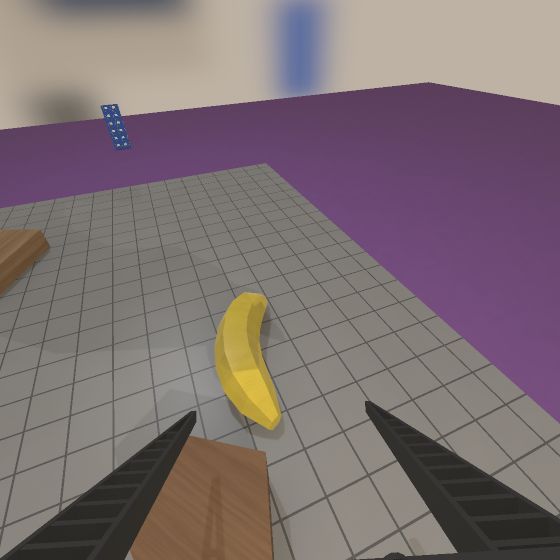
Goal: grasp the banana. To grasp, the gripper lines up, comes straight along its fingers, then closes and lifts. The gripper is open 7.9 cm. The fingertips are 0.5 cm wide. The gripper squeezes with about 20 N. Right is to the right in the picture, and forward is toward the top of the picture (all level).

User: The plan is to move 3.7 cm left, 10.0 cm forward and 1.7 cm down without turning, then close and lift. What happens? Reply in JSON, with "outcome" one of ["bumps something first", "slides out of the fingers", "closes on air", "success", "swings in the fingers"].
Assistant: {"outcome": "closes on air"}
